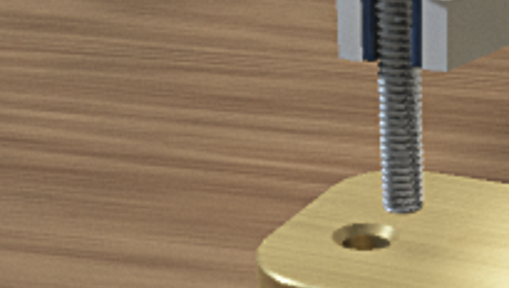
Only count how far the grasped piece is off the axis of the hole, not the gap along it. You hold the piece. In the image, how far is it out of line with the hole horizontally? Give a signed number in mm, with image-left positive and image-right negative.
-5.4 mm

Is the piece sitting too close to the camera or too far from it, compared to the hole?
Too close

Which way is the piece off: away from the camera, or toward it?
toward

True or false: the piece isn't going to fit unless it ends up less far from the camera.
False

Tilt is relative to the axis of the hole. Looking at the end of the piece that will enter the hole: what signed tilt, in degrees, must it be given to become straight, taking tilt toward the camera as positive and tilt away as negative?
6°

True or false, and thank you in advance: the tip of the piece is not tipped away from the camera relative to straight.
False
